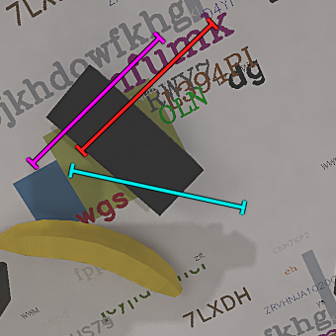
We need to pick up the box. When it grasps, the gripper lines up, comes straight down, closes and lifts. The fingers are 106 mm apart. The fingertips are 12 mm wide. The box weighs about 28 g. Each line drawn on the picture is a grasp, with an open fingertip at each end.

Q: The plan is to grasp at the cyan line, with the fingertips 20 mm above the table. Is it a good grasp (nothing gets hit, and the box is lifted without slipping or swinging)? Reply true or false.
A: false
